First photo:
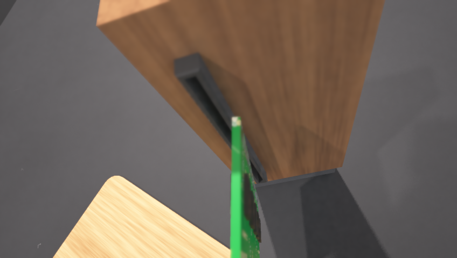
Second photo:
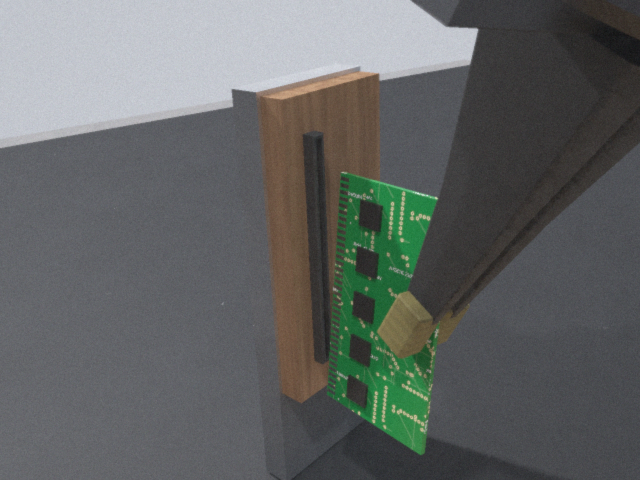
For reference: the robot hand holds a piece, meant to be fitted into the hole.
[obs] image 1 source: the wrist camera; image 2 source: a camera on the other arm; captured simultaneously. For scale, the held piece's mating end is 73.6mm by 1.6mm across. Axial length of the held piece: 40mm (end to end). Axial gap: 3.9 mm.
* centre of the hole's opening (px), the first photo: [239, 150]
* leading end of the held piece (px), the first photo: [249, 172]
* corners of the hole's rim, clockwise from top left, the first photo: [186, 82], [197, 78], [264, 181], [258, 182]
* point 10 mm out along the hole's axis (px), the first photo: [244, 183]
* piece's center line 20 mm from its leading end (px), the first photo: [250, 240]
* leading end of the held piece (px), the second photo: [335, 288]
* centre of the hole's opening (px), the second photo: [323, 256]
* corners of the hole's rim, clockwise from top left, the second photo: [316, 142], [321, 140], [330, 354], [325, 357]
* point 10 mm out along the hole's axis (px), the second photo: [349, 265]
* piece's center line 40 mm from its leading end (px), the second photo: [435, 335]
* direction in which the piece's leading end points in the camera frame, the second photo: [-0.64, -0.26, 0.72]
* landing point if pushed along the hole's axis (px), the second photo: [325, 285]
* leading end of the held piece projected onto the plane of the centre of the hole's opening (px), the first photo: [247, 161]

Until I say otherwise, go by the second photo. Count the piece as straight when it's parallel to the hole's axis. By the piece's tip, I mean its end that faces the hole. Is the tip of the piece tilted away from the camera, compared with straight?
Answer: Yes

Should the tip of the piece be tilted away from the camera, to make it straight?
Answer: No

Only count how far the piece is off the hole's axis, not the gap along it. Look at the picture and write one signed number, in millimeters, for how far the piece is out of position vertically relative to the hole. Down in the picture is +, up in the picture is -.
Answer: +8.2 mm

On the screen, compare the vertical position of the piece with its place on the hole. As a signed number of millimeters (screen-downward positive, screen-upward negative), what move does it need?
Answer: -8.2 mm

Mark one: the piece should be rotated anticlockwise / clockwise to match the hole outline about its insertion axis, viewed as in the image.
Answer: anticlockwise

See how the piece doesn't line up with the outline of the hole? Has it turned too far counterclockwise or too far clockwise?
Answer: clockwise

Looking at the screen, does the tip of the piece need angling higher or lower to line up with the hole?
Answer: Lower

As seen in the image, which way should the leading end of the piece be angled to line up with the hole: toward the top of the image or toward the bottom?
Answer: bottom

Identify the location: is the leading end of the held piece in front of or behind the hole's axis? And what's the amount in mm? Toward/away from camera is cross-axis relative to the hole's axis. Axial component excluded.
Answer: behind, 5.7 mm

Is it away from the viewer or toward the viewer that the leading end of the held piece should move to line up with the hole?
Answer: toward

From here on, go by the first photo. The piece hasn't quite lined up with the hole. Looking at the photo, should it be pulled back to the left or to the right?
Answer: It should be pulled back to the left.

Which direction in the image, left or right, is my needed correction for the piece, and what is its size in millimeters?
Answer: Left, 1.9 mm
